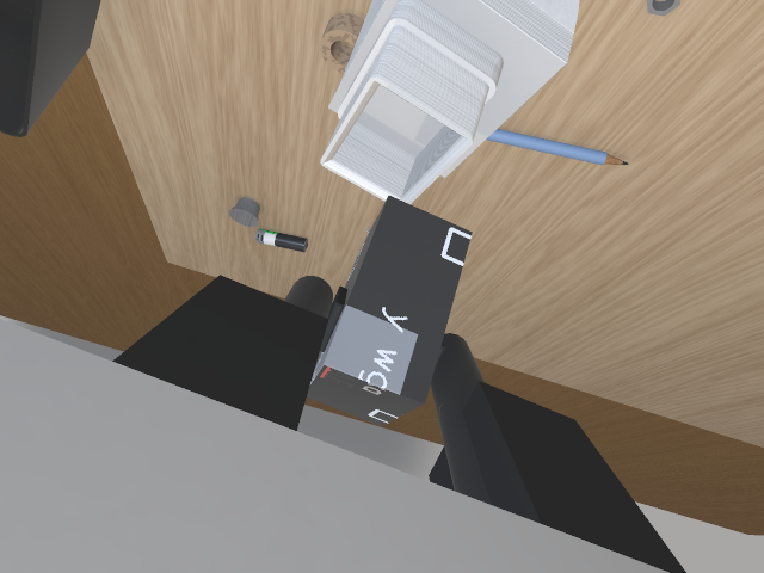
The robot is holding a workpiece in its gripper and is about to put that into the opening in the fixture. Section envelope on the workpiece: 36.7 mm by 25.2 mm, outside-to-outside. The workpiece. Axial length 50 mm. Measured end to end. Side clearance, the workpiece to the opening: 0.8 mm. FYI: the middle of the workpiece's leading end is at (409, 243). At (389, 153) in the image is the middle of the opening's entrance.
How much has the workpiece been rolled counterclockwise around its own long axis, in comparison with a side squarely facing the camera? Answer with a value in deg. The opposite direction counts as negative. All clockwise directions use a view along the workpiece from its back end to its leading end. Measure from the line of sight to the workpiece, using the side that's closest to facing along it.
-9

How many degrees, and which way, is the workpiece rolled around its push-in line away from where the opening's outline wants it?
10° counterclockwise.

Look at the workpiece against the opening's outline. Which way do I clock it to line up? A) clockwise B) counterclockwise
A

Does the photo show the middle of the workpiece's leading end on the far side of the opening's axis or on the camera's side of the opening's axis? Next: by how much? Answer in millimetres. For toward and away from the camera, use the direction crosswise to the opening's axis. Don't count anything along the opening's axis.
Far side, 10 mm
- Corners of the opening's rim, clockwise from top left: (377, 89), (460, 141), (399, 202), (330, 163)
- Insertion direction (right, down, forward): [0.30, -0.84, 0.45]
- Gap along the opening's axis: 22 mm
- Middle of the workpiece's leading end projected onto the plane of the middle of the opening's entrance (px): (428, 190)
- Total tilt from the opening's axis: 0°
